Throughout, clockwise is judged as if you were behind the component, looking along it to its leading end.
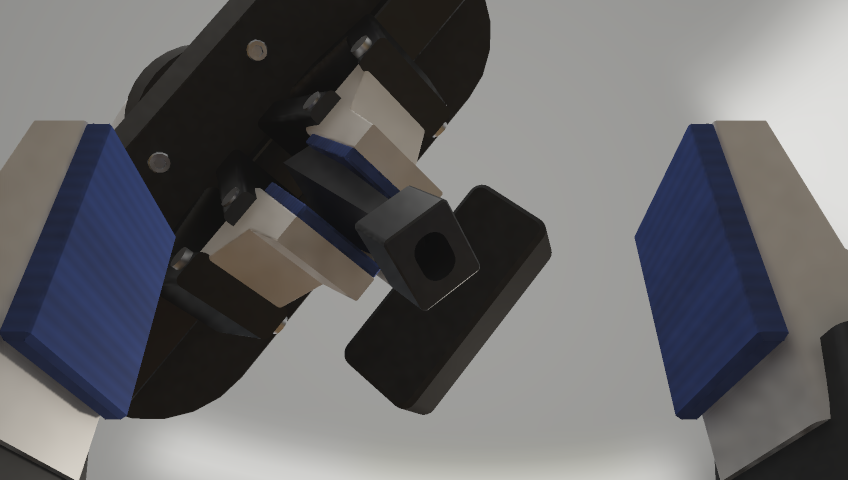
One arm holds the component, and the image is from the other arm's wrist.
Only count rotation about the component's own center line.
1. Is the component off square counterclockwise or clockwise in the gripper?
counterclockwise

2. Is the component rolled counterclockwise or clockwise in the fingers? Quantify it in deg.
17 degrees counterclockwise
